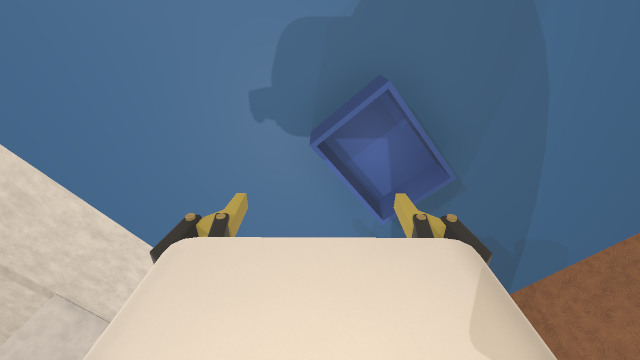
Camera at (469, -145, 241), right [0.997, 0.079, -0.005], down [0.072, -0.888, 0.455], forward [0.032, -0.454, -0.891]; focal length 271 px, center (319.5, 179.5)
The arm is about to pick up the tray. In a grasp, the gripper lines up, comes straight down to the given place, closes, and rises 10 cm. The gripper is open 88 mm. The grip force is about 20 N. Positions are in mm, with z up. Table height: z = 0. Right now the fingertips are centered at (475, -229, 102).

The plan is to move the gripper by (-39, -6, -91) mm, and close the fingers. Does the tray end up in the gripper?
No.

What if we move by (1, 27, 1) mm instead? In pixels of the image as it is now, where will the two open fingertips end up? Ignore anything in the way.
(245, 159) and (406, 159)

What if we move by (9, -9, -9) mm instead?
(264, 206) and (401, 207)

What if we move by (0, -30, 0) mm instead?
(249, 240) and (385, 241)

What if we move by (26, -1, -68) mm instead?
(299, 160) and (405, 160)
